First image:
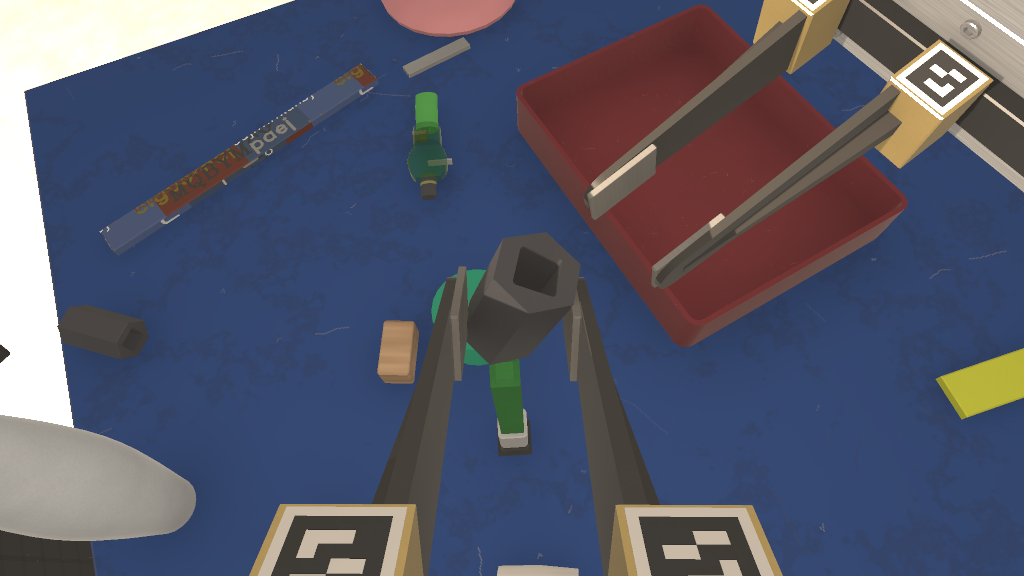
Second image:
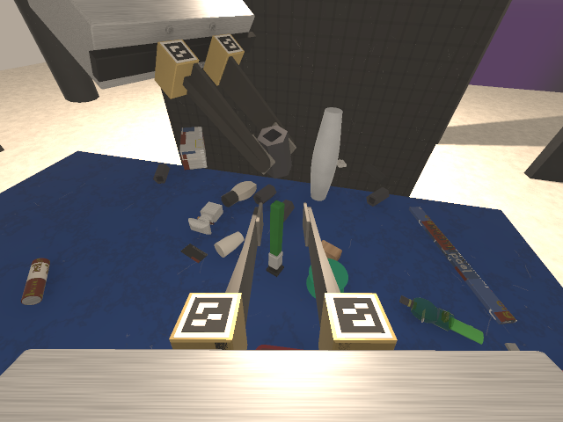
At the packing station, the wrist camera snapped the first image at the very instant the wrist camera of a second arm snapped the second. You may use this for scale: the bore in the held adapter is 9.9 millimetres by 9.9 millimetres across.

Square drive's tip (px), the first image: (504,370)
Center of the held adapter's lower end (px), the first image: (498,328)
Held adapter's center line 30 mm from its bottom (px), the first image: (534,276)
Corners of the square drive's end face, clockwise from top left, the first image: (491,359), (516,357), (517,381), (492,383)
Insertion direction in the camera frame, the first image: [0.04, 0.43, 0.90]
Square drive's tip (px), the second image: (277,202)
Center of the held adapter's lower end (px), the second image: (278,168)
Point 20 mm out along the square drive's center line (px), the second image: (278,184)
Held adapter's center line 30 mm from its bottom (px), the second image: (272,138)
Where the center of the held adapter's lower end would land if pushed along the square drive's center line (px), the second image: (277,203)
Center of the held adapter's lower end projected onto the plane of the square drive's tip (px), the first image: (504,370)
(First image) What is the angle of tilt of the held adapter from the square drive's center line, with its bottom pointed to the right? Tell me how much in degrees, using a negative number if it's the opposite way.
-18
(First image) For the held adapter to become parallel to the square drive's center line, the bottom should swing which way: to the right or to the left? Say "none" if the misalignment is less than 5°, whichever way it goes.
Right
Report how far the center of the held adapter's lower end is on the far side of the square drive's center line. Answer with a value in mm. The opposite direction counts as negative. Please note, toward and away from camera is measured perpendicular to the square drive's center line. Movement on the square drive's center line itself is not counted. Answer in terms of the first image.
+0.1
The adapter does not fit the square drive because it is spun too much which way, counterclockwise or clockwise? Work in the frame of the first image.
clockwise
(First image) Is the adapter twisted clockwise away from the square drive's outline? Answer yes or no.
Yes
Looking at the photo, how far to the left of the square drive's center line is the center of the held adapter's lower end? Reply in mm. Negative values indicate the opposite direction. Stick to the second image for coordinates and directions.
0.0
